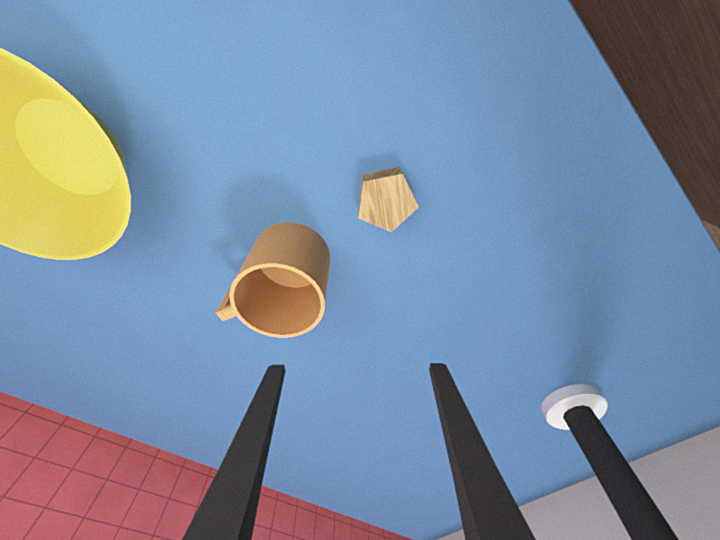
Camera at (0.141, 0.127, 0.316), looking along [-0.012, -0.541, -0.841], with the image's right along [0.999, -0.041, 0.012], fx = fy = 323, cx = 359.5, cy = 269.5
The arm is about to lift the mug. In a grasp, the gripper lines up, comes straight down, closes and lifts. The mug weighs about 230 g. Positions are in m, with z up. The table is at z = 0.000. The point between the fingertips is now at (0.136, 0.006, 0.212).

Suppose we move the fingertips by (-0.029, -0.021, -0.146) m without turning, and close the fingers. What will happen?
A finger hits the mug on the way in.
